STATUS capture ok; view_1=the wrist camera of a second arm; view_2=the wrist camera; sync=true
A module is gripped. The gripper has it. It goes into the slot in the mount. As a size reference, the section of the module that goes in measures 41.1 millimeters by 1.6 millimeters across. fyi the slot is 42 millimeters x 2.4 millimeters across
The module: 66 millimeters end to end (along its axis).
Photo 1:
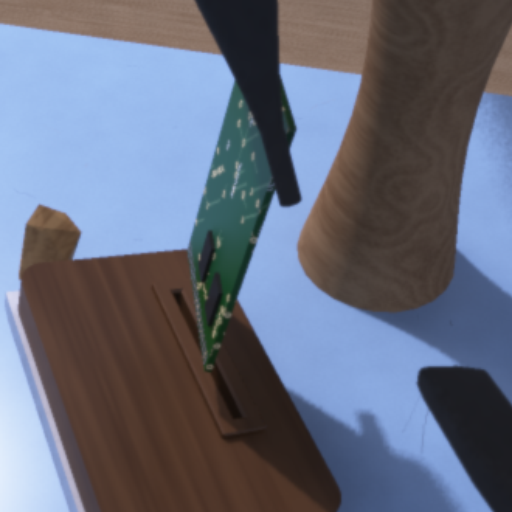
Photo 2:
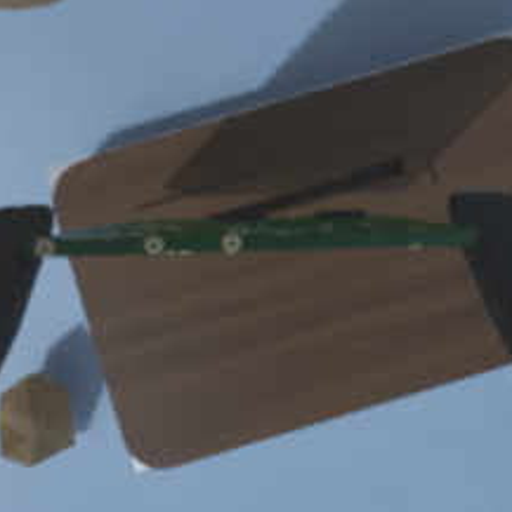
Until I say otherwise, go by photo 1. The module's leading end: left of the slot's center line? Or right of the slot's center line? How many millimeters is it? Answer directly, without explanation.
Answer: 5.1 mm left
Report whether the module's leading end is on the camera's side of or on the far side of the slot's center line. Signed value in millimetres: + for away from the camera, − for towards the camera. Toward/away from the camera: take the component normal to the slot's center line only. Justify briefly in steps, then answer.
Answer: Tip at (198, 308), slot at (206, 350)
Gap along the axis ≈ 8.7 mm
Pushed straight in, it lands at (190, 332)
Its miss has a component of 11.7 px away from the camera
Scale that way ≈ 2.86 px/mm
Offset = 11.7 / 2.86 = 4.1 mm
Answer: 4.1
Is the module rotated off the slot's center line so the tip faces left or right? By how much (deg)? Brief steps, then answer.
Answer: Tip at (198, 308)
50 mm back along its center line: (252, 134)
If it were straight, that would be at (252, 134)
The difference has a component of 0.0 px left
At about 4.97 px/mm, that's 0.0 / 4.97 = 0.0 mm
Its back end leans asin(0.0 / 50) = 0° that way
Answer: 0 deg
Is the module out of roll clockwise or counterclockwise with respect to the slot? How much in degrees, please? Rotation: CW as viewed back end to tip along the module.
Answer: 15 deg clockwise
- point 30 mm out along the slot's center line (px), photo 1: (236, 259)
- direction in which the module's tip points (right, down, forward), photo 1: [-0.19, 0.66, 0.73]
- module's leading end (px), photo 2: (252, 222)
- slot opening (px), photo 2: (284, 199)
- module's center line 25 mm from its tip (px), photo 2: (252, 227)
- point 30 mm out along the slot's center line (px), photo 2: (291, 200)
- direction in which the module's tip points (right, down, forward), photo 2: [-0.03, 0.01, 1.00]
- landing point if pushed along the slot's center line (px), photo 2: (252, 220)
